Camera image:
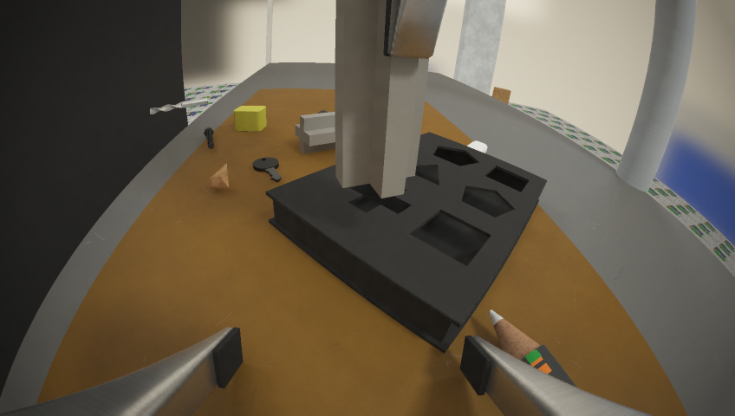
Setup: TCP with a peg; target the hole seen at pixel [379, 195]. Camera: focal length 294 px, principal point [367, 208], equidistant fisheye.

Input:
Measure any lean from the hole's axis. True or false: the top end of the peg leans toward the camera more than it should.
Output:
True
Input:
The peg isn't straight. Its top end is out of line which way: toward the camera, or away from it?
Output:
toward
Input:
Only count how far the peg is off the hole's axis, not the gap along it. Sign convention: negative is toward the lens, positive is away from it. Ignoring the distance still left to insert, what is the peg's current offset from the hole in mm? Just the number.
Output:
-25.8
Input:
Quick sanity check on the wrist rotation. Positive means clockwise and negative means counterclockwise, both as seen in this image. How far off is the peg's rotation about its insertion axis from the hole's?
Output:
27°
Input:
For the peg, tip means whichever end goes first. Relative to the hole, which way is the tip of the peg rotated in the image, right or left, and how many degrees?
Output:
Right, 3 degrees
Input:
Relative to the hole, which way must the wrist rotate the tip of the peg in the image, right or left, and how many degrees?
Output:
Left, 3 degrees
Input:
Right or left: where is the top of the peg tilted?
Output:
left
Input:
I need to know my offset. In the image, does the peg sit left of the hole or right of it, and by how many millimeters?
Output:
Left of it, 2.5 mm
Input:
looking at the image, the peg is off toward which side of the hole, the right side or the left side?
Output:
the left side
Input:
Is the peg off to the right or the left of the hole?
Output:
It's off to the left.
